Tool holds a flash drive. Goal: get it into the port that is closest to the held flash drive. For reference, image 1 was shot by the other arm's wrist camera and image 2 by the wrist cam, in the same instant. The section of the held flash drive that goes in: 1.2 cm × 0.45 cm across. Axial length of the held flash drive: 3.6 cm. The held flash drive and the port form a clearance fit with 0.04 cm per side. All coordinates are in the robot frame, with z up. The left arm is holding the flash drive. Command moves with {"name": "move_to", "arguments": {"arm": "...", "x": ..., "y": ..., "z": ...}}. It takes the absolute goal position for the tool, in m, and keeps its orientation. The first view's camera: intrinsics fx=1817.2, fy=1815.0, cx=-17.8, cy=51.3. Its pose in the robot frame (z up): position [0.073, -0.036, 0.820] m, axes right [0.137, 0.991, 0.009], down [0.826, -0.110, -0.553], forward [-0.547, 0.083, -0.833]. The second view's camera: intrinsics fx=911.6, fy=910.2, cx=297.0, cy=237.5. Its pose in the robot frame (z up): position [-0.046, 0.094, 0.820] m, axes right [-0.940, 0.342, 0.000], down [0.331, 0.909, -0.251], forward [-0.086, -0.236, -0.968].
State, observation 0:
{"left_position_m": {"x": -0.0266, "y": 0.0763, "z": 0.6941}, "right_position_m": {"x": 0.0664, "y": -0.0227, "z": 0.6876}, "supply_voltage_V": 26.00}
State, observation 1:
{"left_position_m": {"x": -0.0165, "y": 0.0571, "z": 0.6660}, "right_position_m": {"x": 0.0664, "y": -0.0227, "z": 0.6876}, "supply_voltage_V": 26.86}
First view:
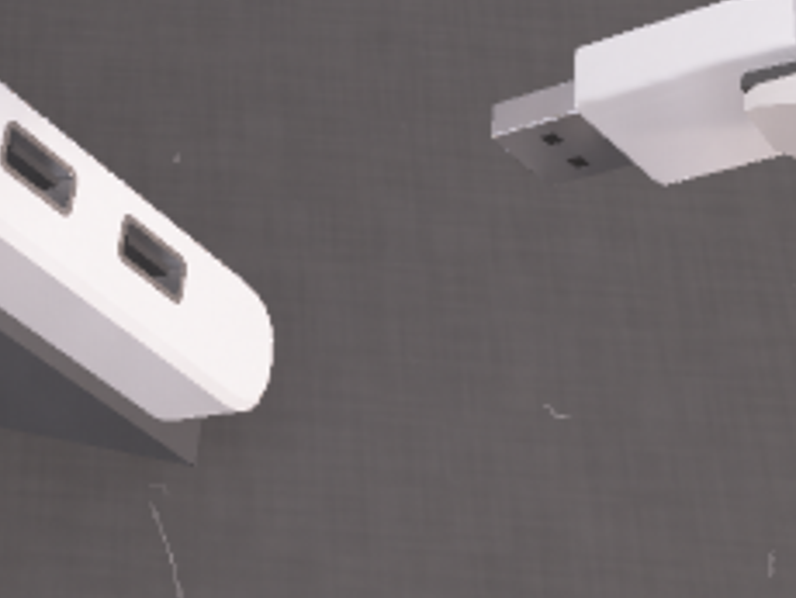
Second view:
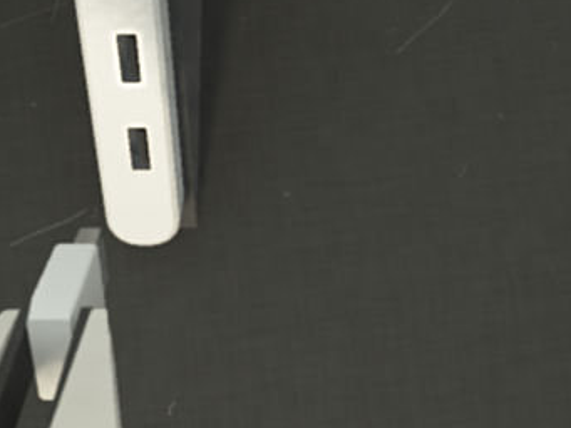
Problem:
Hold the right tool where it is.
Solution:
{"name": "move_to", "arguments": {"arm": "right", "x": 0.0664, "y": -0.0227, "z": 0.6876}}
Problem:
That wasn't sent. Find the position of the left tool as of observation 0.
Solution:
{"x": -0.0266, "y": 0.0763, "z": 0.6941}
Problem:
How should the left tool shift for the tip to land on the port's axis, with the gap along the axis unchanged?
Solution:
{"name": "move_to", "arguments": {"arm": "left", "x": -0.0150, "y": 0.0619, "z": 0.6603}}
